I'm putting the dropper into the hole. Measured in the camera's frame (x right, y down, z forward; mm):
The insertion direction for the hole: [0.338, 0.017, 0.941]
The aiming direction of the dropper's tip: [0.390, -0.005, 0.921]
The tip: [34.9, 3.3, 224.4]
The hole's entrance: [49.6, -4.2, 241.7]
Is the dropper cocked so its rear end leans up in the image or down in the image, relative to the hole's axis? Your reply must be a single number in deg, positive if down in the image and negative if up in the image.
1
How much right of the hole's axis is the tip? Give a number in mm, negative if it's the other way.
-8.1
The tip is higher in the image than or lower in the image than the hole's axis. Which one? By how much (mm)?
Lower, 7.8 mm
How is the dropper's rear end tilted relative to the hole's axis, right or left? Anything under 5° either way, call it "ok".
ok
